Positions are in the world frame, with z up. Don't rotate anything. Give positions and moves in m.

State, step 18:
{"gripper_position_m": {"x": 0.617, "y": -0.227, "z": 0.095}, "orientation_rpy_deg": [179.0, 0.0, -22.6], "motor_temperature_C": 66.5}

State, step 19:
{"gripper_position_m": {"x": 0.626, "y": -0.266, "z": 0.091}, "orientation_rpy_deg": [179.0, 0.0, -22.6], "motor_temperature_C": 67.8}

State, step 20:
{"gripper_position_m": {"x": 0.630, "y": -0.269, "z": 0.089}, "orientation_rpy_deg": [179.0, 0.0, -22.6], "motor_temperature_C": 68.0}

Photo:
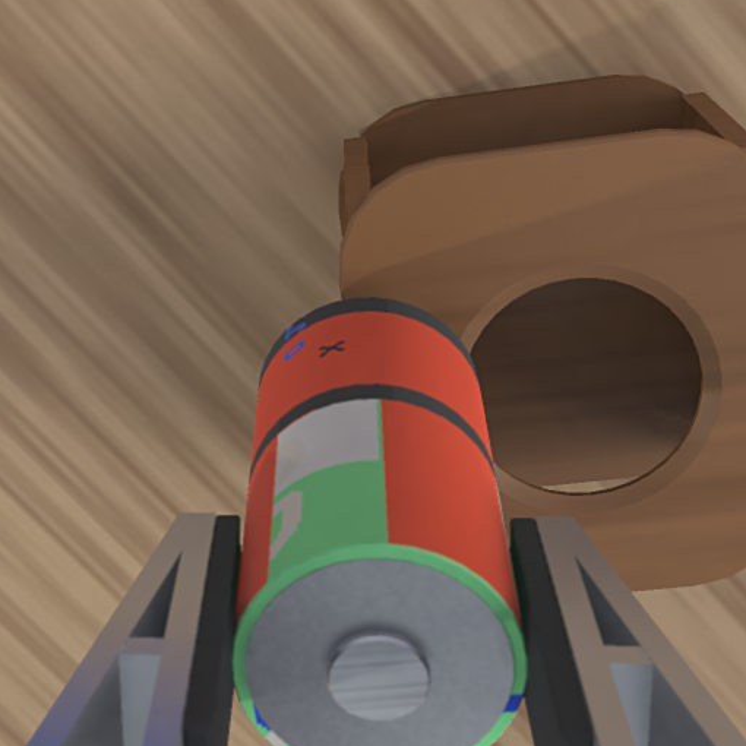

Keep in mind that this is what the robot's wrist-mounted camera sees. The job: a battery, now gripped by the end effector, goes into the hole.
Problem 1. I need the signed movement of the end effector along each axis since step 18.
{"x": 0.013, "y": -0.042, "z": -0.006}

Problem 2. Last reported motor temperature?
68.0 C
